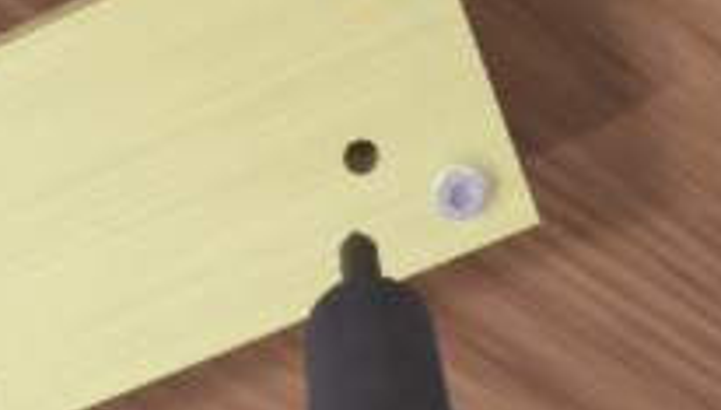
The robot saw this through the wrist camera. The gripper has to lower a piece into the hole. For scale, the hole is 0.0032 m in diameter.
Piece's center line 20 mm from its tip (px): [368, 336]

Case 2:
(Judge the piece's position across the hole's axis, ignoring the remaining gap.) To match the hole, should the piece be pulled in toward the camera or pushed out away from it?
Pushed out
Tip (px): [355, 232]
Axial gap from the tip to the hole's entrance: 26 mm
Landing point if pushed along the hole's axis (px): [343, 132]
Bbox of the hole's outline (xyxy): [343, 139, 379, 175]

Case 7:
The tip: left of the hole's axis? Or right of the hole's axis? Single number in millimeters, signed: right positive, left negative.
-1

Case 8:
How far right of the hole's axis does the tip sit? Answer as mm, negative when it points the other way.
-1
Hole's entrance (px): [361, 157]
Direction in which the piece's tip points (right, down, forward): [0.02, -0.53, 0.85]
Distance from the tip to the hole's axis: 3 mm
